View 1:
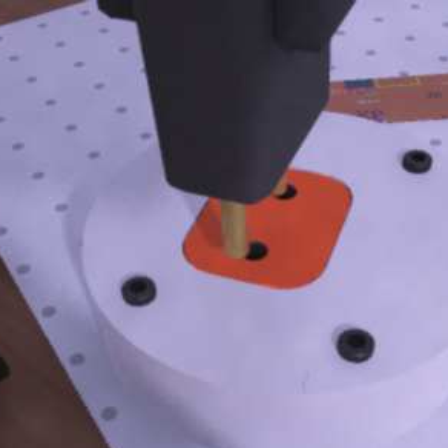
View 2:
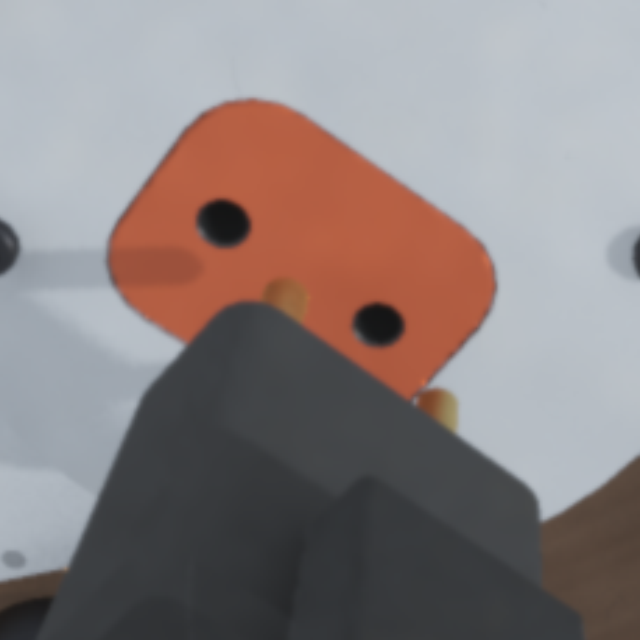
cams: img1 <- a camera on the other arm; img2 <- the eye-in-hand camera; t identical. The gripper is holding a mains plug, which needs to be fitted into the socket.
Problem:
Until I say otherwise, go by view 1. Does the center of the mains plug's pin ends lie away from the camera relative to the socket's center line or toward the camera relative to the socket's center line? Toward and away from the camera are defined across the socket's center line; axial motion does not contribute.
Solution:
Toward
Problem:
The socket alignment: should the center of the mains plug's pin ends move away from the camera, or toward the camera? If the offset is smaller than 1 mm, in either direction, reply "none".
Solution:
Away
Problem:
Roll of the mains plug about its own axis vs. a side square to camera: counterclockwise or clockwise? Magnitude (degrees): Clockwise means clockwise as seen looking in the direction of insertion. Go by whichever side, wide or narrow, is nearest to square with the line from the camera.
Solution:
Clockwise, 24°
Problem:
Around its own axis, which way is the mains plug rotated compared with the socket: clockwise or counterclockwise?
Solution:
Clockwise
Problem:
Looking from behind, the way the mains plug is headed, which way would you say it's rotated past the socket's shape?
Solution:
Clockwise.
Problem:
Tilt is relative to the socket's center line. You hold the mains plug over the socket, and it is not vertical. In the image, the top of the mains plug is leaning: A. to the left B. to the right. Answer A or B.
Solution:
A
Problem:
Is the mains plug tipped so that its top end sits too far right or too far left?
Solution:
left
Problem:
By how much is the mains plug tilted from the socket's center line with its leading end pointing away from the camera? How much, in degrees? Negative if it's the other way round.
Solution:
-1
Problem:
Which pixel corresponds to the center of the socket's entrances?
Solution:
[269, 220]
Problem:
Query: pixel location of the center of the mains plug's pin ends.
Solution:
[257, 220]
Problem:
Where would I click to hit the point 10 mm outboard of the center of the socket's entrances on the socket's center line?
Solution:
[269, 178]
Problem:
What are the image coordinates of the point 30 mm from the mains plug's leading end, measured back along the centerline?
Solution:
[246, 60]
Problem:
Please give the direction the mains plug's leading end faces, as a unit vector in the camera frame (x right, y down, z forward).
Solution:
[0.07, 0.62, 0.78]
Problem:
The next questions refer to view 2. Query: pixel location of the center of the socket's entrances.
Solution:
[302, 275]
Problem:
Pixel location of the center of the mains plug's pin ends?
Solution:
[363, 349]
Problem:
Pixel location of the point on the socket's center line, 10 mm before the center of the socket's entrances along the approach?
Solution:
[290, 327]
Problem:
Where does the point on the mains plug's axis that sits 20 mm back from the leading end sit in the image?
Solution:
[339, 480]
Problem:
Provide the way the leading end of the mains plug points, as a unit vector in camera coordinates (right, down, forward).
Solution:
[0.04, -0.49, 0.87]
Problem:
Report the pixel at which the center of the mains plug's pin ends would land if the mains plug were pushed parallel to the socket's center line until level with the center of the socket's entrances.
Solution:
[367, 316]
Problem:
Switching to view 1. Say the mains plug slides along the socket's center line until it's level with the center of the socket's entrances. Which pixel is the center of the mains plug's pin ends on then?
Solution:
[257, 246]
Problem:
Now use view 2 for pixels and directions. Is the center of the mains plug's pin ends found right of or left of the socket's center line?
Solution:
Right
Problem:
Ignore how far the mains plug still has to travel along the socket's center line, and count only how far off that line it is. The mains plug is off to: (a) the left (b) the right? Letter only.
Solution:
b
